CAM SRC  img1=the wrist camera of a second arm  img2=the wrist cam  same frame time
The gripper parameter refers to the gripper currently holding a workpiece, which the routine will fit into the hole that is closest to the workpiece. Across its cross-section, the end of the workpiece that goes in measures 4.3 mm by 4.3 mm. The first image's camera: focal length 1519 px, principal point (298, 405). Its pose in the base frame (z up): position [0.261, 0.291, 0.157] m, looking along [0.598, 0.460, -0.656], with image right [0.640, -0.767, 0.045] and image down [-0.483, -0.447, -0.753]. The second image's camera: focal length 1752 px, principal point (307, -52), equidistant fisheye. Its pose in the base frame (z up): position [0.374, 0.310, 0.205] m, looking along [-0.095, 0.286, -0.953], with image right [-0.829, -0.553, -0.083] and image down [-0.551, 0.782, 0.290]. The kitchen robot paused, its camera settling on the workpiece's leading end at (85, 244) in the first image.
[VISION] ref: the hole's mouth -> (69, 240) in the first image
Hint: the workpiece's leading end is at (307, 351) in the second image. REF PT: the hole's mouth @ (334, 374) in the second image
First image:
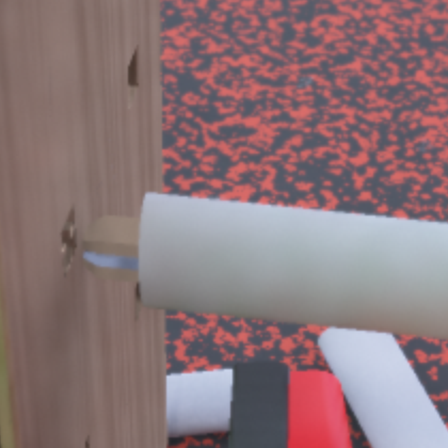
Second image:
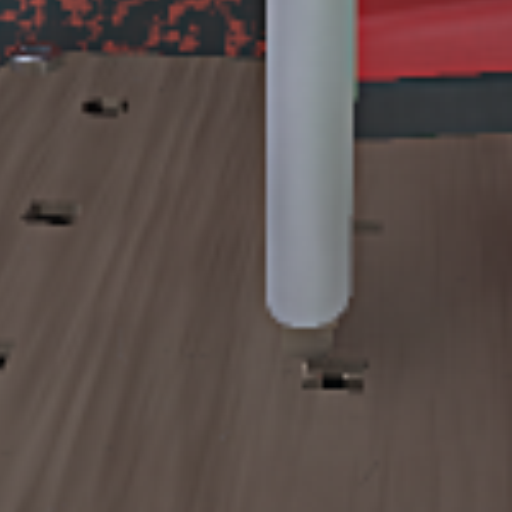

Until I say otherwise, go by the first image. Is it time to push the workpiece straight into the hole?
Not yet. Move the workpiece 3.2 mm closer to the camera. Then push it straight in.
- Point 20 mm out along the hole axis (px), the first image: (286, 262)
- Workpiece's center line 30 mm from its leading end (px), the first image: (406, 278)
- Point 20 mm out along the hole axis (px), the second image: (336, 159)
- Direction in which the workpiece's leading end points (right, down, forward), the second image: [-0.01, 0.96, 0.29]
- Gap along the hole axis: 0.9 mm
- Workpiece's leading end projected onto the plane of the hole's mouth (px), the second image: (307, 360)
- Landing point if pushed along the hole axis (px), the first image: (75, 243)
